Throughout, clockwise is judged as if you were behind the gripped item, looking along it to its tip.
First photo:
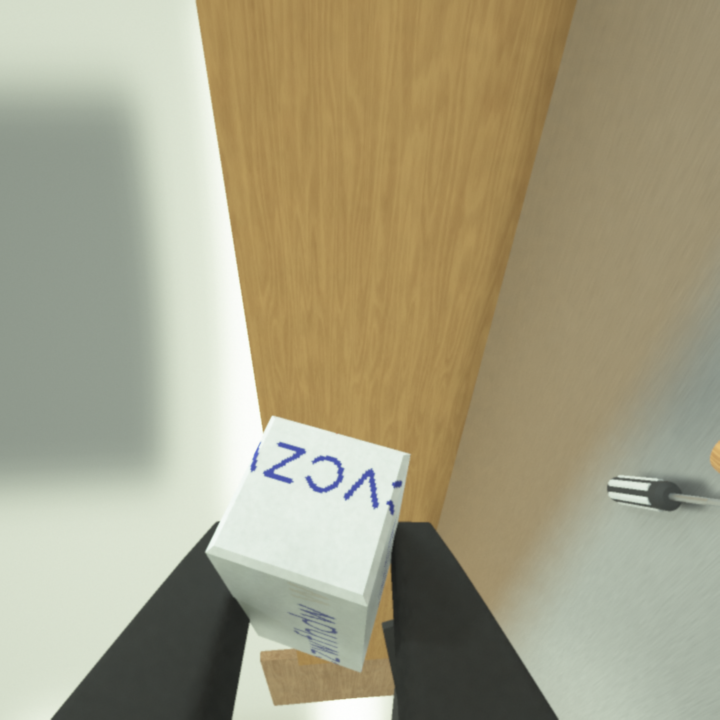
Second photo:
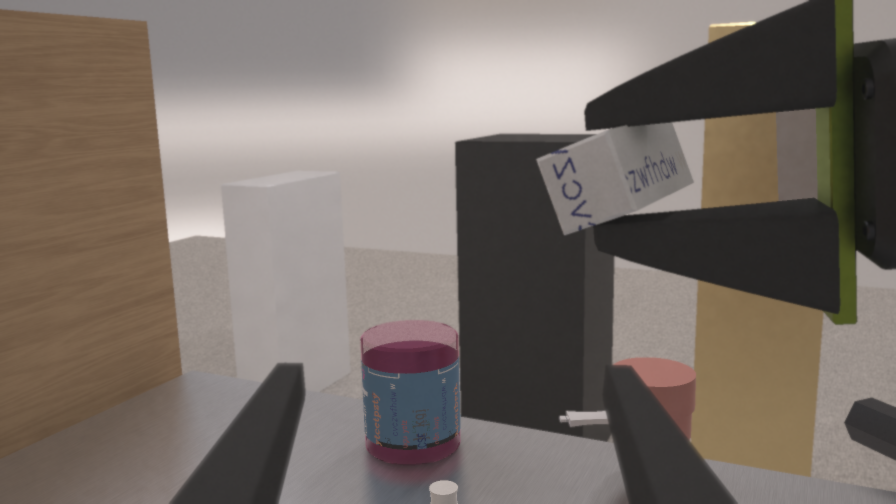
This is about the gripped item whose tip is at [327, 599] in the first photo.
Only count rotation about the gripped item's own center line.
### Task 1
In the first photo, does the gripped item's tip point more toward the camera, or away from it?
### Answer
Away

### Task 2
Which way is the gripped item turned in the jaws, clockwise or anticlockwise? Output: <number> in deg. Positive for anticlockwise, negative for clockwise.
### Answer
-17.0
